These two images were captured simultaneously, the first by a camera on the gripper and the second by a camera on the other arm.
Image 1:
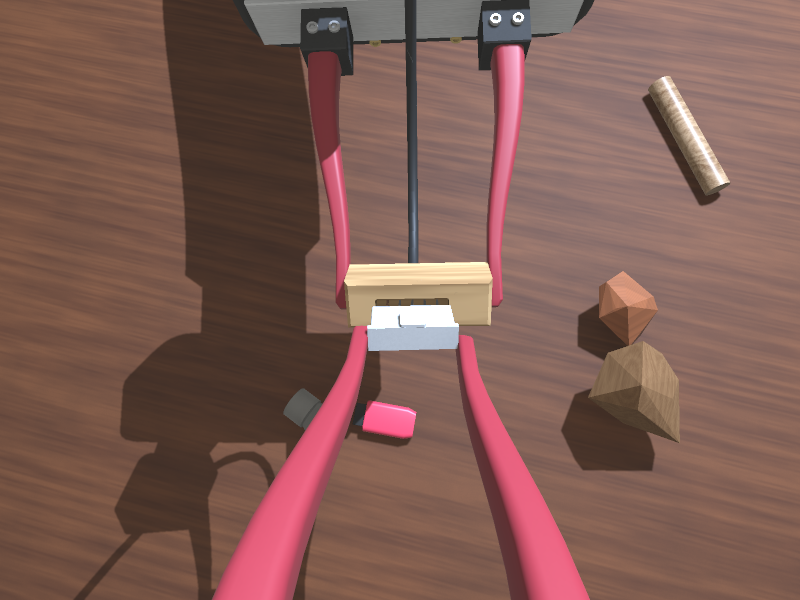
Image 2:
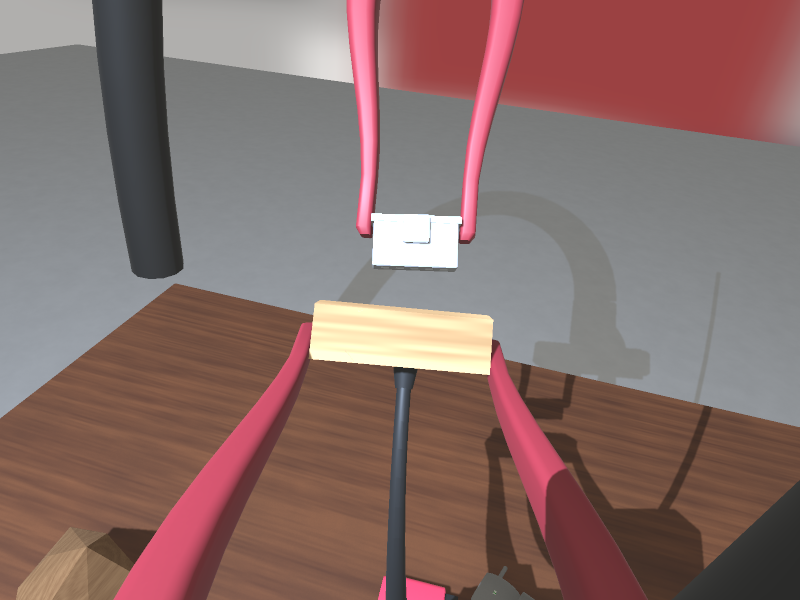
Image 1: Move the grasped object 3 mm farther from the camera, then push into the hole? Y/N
No. Tilt the grasped object's back end 3° left, pivoting on its leading end. Then make that move, and slide it straight in.

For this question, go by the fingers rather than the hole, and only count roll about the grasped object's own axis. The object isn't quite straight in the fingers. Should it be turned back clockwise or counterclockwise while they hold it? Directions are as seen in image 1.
It should be turned back clockwise, 6 degrees.

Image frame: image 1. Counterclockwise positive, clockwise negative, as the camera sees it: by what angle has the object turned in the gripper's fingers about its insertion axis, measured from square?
6°
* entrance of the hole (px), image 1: [412, 308]
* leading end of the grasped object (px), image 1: [411, 315]
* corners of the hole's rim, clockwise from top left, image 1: [374, 299], [449, 298], [448, 317], [376, 318]
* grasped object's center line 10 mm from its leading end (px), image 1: [412, 330]
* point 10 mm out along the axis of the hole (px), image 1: [411, 322]
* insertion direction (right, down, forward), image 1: [0.04, -0.42, 0.91]
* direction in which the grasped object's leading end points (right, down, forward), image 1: [-0.02, -0.42, 0.91]
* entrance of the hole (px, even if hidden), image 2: [410, 311]
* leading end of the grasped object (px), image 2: [414, 268]
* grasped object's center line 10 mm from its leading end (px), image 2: [415, 234]
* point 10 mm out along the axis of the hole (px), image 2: [413, 277]
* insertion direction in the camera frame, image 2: [-0.09, 0.99, -0.13]
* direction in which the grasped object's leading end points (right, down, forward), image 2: [-0.03, 0.99, -0.13]
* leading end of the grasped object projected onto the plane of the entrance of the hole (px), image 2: [411, 310]
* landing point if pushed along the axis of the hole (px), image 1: [411, 298]

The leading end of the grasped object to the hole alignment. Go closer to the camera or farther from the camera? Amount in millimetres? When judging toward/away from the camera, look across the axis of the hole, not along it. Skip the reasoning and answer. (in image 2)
3 mm farther

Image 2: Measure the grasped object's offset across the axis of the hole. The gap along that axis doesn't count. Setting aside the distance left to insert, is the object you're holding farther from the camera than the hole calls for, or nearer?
Nearer
